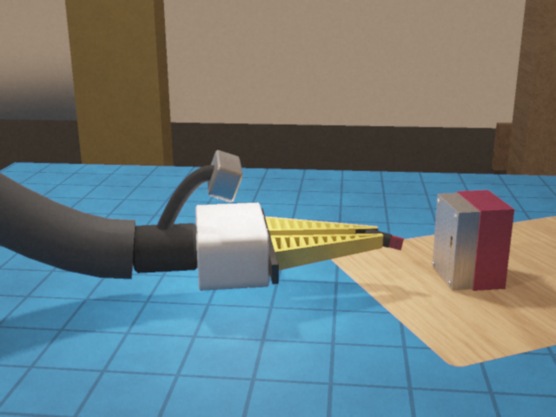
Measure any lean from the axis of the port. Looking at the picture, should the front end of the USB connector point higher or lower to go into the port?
higher
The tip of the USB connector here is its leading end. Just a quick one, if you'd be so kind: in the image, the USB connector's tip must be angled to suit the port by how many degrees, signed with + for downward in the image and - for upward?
-18.0°
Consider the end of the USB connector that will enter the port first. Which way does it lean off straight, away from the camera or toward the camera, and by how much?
Toward the camera, 17.5°
